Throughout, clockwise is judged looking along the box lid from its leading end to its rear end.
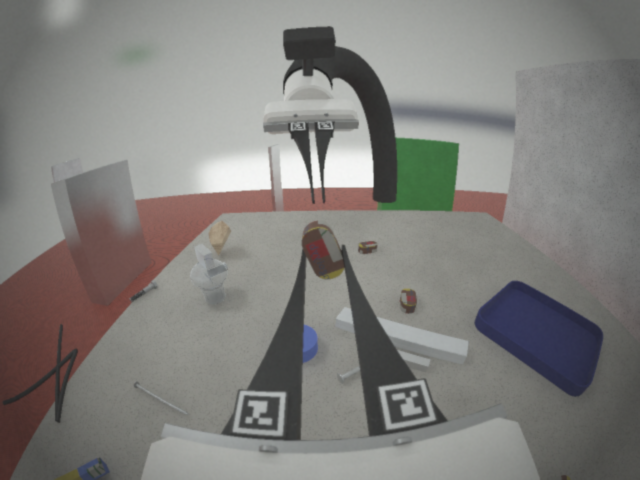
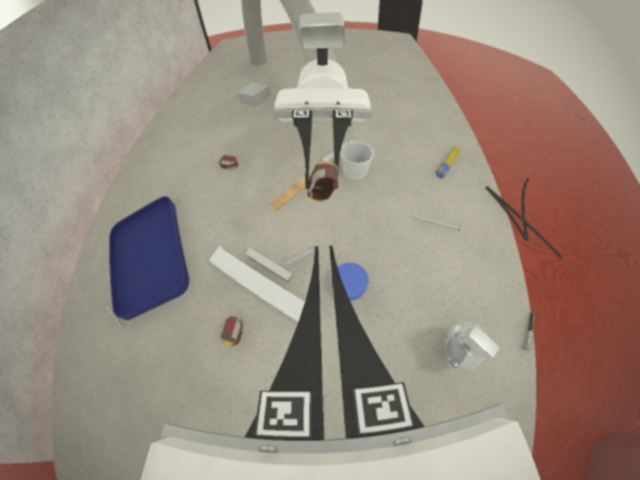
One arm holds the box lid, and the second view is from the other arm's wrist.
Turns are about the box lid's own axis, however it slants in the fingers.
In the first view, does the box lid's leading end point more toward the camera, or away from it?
Away
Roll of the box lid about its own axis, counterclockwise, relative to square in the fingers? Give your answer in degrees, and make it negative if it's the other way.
-19
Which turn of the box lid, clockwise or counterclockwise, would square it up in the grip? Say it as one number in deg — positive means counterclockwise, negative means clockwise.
19
